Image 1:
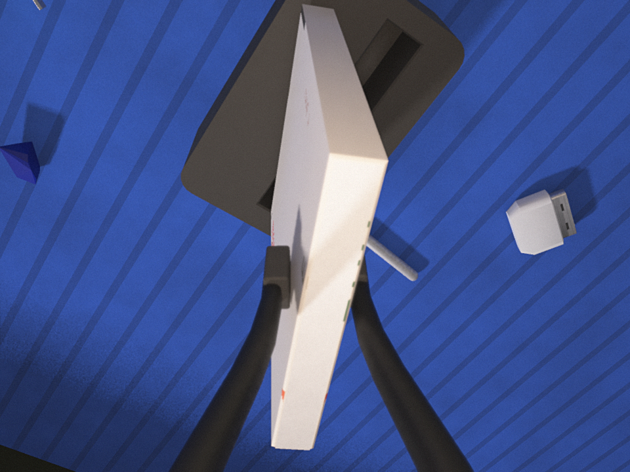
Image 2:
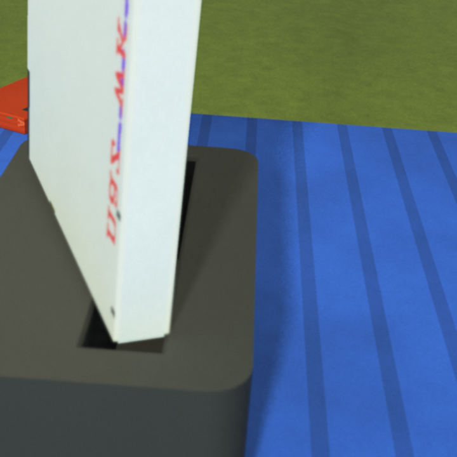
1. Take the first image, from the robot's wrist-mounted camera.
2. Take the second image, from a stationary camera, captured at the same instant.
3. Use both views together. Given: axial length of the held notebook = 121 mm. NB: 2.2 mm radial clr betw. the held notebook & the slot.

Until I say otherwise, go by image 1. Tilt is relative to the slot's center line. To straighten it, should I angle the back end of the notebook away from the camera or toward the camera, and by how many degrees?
Toward the camera, 2 degrees
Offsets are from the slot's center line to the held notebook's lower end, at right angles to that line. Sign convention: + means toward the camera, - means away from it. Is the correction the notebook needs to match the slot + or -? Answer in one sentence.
The correction is -.
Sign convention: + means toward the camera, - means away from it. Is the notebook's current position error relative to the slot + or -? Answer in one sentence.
The error is +.
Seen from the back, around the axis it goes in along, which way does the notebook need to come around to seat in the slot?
Clockwise
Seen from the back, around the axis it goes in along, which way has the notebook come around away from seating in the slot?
Counterclockwise
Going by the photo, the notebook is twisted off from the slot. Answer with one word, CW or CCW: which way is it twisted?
CCW
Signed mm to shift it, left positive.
-13.5 mm
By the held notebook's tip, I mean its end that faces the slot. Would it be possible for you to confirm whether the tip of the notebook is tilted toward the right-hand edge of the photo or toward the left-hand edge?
It is tilted toward the left-hand edge.
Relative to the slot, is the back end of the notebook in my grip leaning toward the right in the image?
Yes
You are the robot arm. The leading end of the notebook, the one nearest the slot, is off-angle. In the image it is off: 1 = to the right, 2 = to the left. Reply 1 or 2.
2
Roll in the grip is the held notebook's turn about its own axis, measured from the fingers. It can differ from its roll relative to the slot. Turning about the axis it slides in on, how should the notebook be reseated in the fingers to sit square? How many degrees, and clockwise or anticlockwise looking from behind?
11 degrees anticlockwise
